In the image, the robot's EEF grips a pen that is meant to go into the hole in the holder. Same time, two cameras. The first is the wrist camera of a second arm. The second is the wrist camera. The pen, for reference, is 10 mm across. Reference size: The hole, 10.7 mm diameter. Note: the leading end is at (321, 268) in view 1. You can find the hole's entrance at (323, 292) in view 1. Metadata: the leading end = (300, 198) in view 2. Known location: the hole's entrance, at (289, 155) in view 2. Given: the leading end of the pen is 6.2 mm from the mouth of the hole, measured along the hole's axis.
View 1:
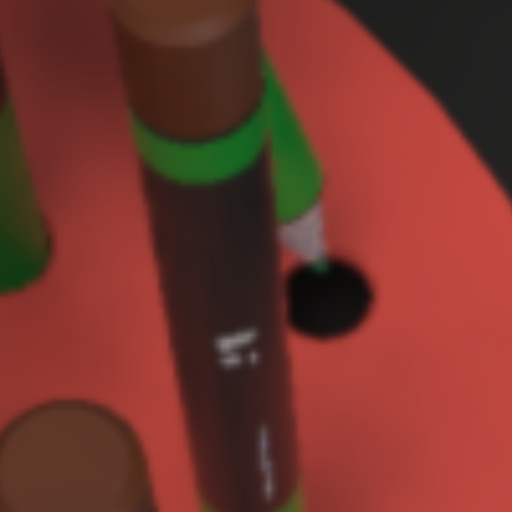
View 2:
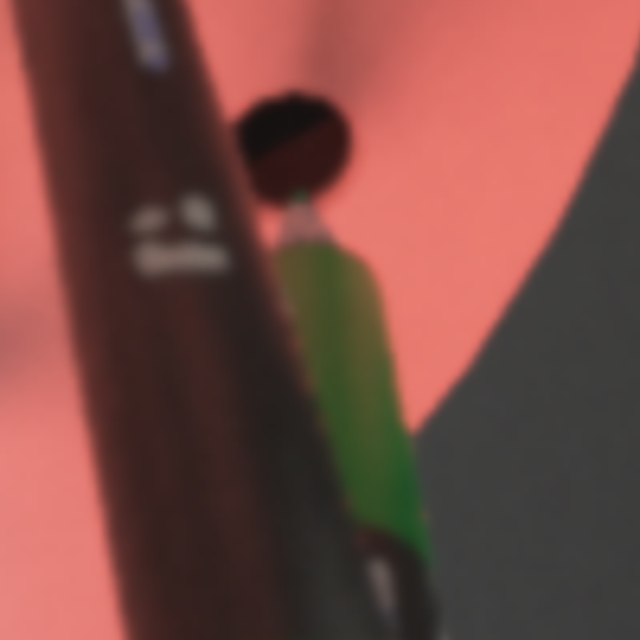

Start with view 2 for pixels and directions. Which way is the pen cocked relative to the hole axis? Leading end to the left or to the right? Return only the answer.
Right

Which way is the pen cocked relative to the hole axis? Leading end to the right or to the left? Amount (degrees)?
5° right

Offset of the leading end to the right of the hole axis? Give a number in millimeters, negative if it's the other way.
0

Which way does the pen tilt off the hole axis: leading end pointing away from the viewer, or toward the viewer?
Away
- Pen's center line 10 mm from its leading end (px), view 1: (298, 225)
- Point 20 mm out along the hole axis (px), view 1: (318, 201)
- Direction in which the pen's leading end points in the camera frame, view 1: [0.22, 0.45, 0.87]
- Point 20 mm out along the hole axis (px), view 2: (340, 298)
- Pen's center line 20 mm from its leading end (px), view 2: (312, 313)
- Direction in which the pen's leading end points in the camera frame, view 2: [0.00, -0.41, 0.91]
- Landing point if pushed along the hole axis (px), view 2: (285, 157)
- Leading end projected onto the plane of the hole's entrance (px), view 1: (322, 295)
